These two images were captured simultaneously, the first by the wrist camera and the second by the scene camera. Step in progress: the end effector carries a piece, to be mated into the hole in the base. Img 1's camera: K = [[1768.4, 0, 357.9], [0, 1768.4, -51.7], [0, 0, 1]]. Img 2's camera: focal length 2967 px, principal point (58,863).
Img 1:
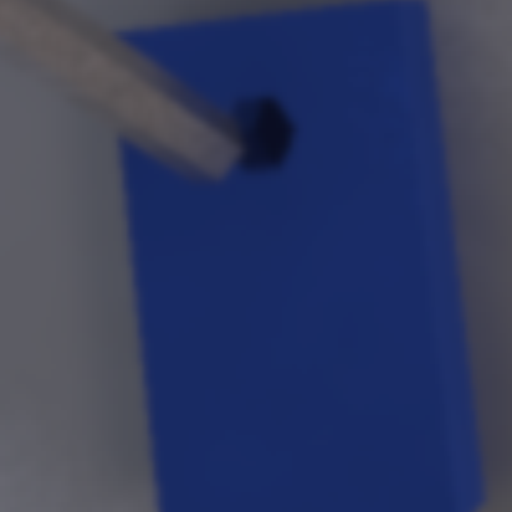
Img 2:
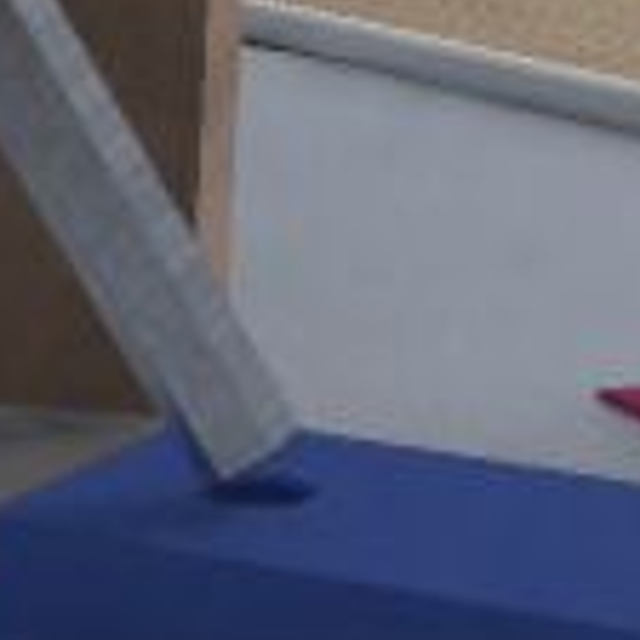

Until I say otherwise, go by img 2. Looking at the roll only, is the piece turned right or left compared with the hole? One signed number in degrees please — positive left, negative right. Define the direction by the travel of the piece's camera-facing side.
+7

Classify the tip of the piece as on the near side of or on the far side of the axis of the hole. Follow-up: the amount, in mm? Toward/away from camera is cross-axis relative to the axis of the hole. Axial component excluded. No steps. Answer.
Near side, 3.6 mm
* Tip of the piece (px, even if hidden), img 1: (216,152)
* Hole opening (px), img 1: (255,133)
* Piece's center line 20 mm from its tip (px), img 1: (90,67)
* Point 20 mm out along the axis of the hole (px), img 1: (173,152)
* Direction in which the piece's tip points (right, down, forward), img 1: [0.54, 0.48, 0.70]
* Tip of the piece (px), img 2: (253,459)
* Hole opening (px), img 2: (253,488)
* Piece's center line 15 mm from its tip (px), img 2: (137,260)
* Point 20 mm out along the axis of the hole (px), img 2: (271,186)
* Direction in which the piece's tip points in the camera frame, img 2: [0.51, 0.81, 0.29]
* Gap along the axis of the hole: 2.9 mm
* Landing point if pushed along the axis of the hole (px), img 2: (251,503)
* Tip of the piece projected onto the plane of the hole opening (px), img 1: (227,149)
